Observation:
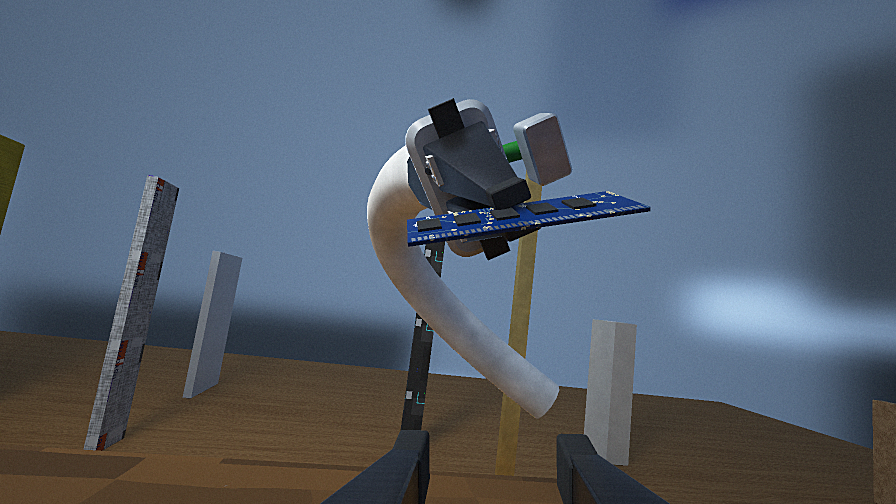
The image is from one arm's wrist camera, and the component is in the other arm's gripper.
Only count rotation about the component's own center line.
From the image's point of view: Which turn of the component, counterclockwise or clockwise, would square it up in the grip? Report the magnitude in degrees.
counterclockwise, 15°

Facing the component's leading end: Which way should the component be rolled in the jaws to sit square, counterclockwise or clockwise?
counterclockwise
